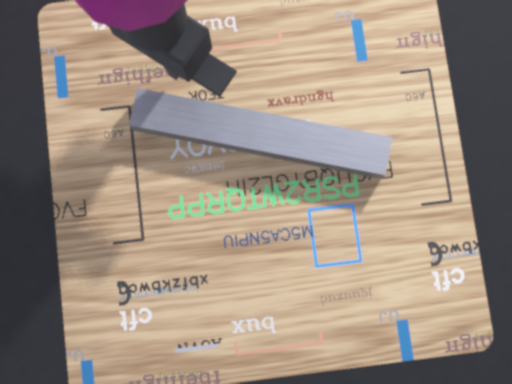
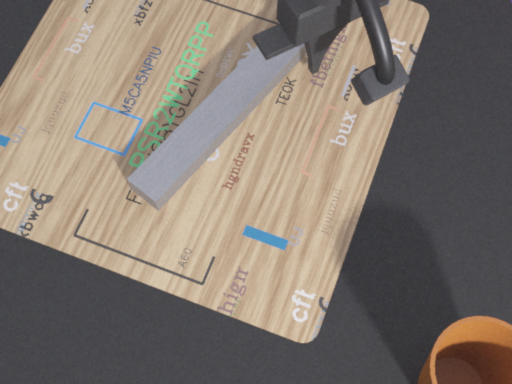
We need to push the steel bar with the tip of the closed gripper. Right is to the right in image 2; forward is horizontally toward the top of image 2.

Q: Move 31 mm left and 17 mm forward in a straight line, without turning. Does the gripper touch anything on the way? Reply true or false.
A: true
